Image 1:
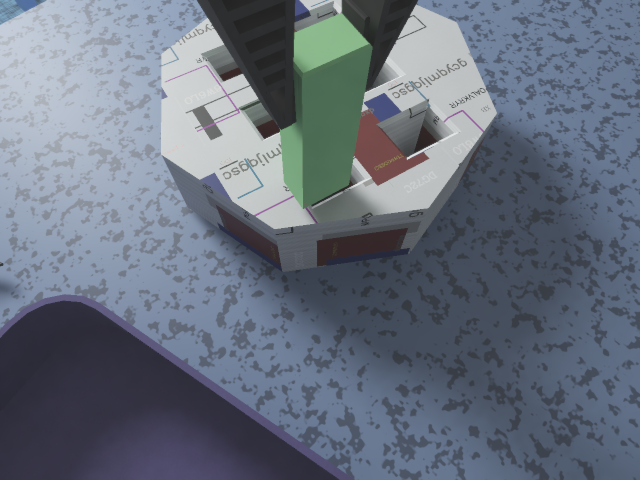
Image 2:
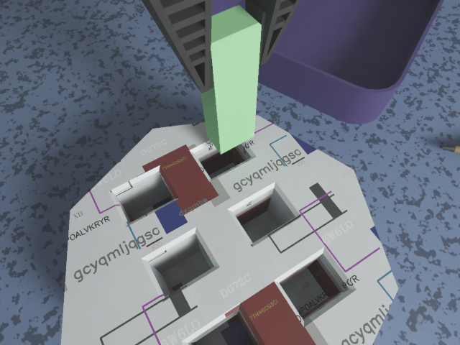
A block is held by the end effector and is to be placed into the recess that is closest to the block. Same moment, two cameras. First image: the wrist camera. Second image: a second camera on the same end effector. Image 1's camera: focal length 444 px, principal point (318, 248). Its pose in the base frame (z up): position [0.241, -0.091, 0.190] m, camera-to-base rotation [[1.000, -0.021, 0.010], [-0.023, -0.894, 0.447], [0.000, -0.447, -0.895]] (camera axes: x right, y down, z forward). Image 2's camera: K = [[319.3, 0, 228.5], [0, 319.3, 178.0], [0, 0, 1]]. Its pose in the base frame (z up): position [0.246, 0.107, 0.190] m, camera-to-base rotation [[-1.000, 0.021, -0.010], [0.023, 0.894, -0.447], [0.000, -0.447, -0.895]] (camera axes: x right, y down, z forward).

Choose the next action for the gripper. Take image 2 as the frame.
Tilt the block's back end 3° nearer to the camera, pivoting on its tip. Move the block 4 mm to the left and 8 mm nearer to the camera. Then push it straight in.
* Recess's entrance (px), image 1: (326, 174)
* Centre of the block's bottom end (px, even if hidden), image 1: (316, 184)
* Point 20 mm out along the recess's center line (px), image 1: (327, 141)
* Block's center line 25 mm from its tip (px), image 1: (318, 145)
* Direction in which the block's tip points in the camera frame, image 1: [-0.03, 0.40, 0.91]
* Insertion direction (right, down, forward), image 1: [0.00, 0.45, 0.89]
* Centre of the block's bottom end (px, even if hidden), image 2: (230, 137)
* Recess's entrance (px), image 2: (222, 153)
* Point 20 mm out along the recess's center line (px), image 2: (221, 132)
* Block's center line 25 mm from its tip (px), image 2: (229, 105)
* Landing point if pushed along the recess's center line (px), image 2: (230, 141)
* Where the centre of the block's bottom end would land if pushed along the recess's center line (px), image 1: (316, 190)
